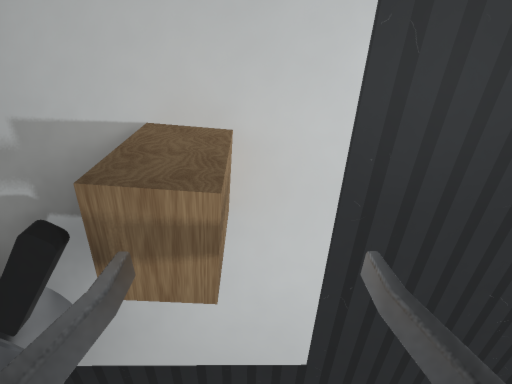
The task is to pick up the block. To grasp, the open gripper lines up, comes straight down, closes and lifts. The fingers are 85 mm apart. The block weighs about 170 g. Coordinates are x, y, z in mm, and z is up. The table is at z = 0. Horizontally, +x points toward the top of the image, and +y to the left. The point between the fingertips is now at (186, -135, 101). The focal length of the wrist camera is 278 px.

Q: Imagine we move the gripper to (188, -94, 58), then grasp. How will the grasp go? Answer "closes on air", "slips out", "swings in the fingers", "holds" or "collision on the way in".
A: holds

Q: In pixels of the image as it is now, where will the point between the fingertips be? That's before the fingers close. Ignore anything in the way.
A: (167, 200)

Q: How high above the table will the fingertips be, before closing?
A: 58 mm
